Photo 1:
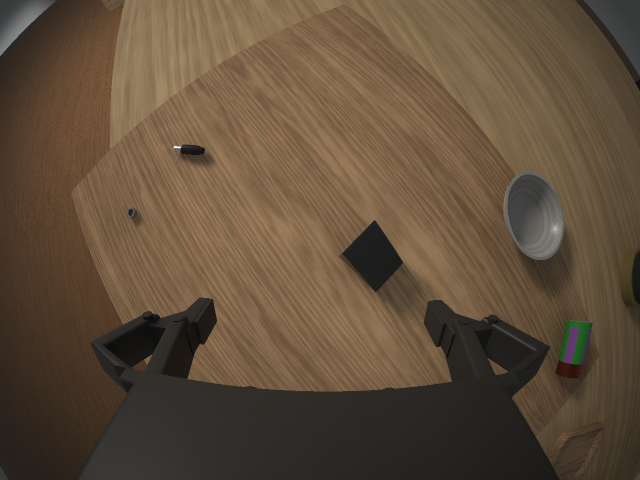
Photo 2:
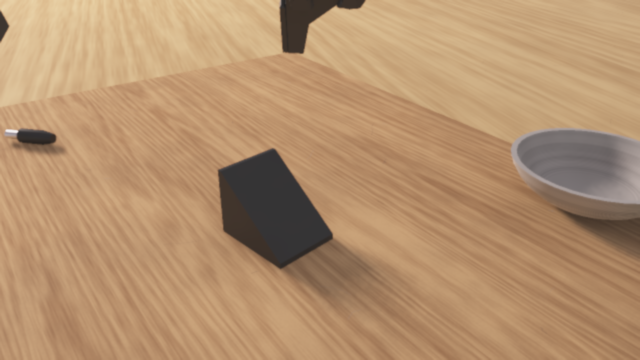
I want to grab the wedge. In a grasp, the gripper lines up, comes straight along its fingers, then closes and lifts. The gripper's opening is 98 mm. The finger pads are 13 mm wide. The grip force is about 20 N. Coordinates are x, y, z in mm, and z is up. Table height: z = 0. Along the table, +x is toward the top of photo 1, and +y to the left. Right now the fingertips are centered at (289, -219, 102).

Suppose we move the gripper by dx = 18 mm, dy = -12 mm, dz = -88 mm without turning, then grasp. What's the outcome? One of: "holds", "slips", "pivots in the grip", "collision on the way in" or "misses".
slips
